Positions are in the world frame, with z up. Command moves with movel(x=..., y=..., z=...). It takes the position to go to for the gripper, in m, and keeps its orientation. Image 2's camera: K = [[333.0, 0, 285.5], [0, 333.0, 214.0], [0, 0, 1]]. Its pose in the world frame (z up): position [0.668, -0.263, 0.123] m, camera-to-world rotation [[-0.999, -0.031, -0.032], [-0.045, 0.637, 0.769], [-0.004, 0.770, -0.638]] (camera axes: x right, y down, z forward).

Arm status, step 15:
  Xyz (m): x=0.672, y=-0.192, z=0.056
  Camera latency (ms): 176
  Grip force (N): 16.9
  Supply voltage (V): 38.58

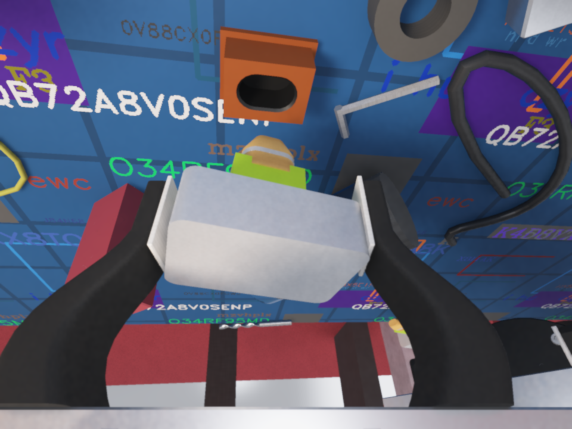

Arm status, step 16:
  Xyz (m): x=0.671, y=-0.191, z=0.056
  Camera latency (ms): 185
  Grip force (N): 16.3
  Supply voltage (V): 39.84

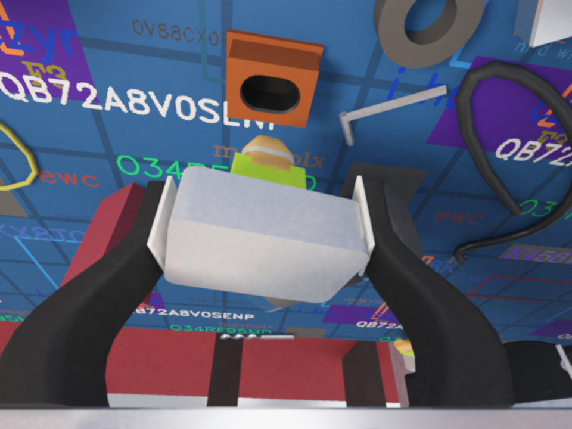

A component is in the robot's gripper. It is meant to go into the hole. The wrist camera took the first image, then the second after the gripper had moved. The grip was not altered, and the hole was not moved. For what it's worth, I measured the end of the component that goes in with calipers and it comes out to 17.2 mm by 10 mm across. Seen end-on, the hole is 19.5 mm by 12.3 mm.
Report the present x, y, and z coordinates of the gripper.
x=0.671, y=-0.191, z=0.056
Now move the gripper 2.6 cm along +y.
movel(x=0.671, y=-0.165, z=0.056)
